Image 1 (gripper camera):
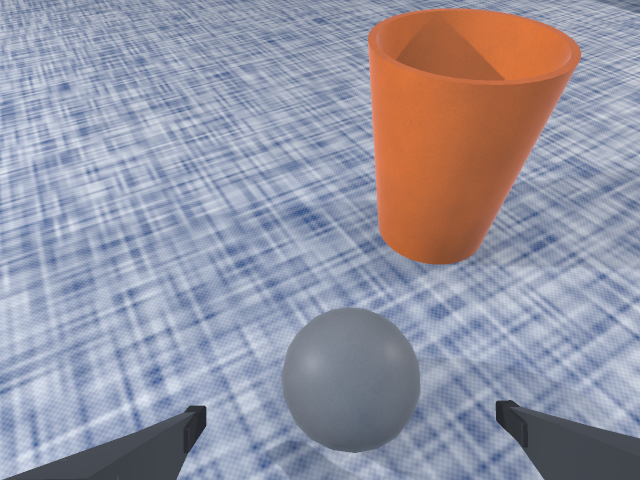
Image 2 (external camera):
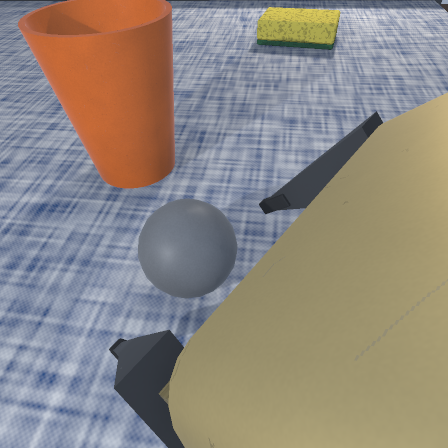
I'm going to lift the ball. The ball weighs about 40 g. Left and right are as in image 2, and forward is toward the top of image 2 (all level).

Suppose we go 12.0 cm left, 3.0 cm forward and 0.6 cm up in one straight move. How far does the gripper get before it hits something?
All the way
